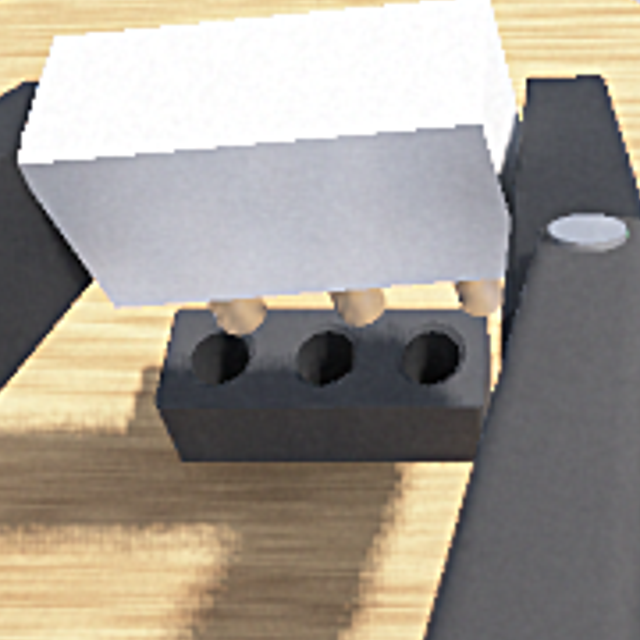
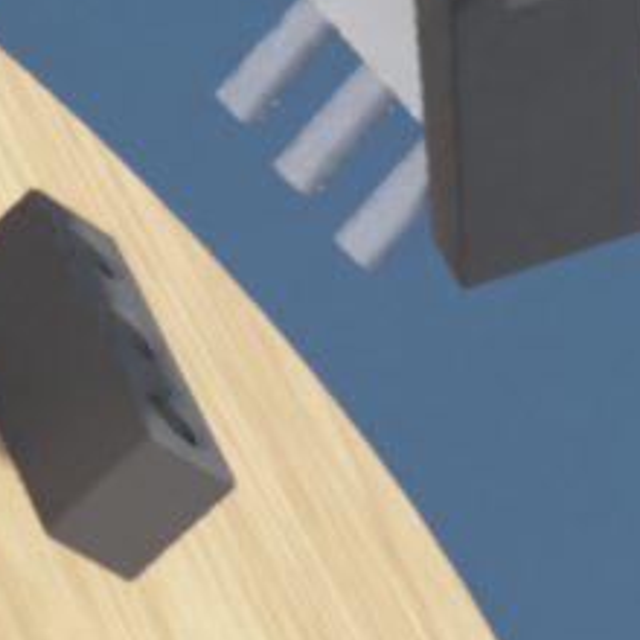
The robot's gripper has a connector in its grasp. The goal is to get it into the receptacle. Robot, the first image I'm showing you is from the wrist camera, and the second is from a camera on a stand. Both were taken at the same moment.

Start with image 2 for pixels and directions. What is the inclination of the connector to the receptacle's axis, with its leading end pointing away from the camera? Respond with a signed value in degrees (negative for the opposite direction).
-5
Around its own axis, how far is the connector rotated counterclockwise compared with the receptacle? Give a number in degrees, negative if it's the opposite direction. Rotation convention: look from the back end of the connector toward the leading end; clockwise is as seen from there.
1
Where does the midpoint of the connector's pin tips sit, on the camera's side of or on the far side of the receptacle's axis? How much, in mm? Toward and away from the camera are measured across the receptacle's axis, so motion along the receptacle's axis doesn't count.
camera's side, 10.7 mm
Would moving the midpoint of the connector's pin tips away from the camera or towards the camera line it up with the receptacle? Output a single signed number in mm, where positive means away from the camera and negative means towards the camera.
10.7
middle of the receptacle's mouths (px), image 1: [324, 354]
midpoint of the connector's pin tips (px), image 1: [362, 304]
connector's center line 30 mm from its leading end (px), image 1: [275, 117]
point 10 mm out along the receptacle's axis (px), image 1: [312, 308]
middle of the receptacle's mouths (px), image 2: [134, 331]
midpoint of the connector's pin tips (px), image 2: [293, 180]
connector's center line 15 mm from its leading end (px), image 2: [405, 54]
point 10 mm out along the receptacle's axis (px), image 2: [210, 260]
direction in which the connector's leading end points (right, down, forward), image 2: [-0.66, 0.73, 0.16]
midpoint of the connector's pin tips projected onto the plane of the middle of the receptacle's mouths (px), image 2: [109, 352]
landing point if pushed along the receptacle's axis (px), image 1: [386, 416]
